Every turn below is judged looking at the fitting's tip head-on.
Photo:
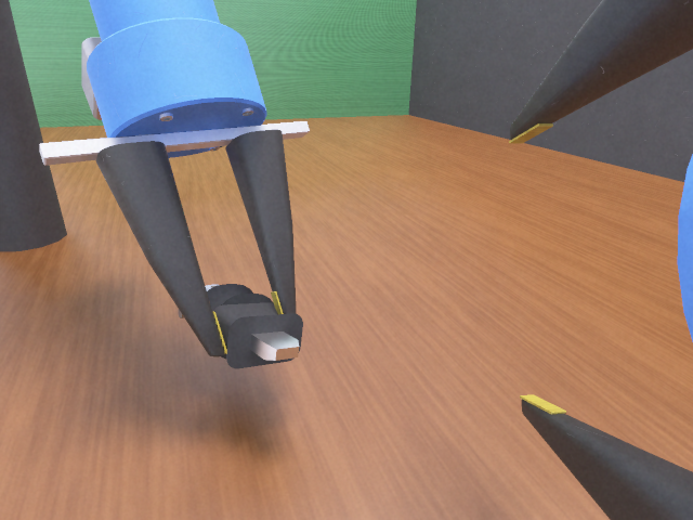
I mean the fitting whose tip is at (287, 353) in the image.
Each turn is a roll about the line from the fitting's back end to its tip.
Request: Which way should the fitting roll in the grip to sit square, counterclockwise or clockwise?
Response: counterclockwise
